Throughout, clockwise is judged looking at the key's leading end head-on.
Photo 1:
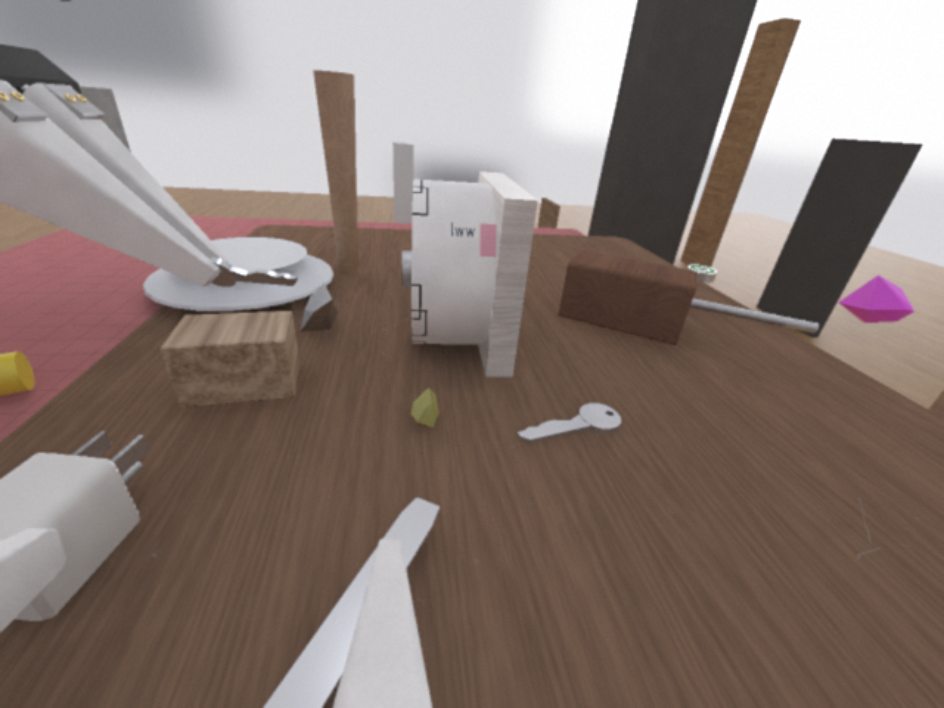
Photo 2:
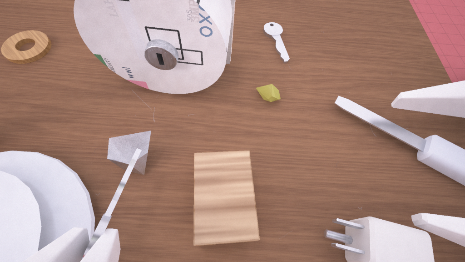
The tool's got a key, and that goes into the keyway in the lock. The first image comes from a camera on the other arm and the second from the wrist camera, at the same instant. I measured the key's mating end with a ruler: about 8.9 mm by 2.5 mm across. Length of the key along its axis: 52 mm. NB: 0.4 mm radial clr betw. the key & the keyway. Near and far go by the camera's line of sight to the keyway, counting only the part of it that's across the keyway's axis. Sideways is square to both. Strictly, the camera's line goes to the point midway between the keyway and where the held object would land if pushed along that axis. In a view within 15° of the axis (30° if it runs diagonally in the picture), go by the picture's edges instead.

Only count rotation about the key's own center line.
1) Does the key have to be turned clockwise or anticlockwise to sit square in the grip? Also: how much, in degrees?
Clockwise, 24 degrees
